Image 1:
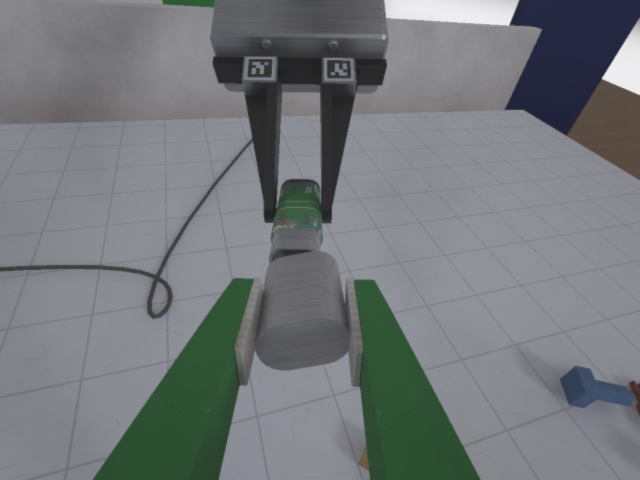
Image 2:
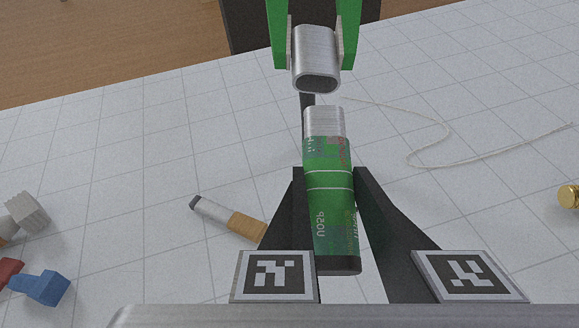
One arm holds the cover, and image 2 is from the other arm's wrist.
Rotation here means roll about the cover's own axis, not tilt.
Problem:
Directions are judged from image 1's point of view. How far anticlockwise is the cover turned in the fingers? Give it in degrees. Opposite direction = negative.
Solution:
11
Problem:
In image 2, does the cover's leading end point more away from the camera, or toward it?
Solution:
toward
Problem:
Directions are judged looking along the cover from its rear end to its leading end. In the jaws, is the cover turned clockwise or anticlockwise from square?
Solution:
anticlockwise
